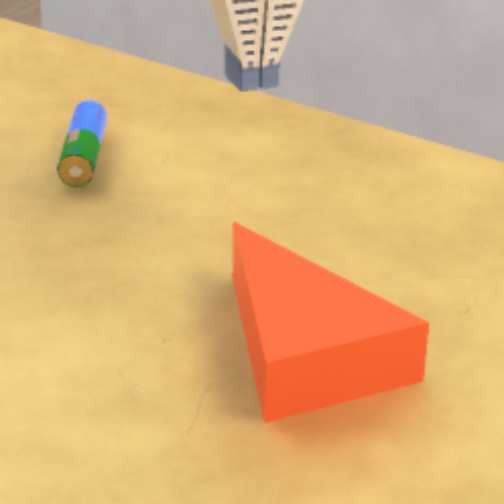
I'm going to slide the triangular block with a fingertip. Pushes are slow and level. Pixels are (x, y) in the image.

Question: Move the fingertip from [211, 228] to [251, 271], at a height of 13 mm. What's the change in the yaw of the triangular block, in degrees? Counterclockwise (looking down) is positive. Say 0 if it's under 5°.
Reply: 0
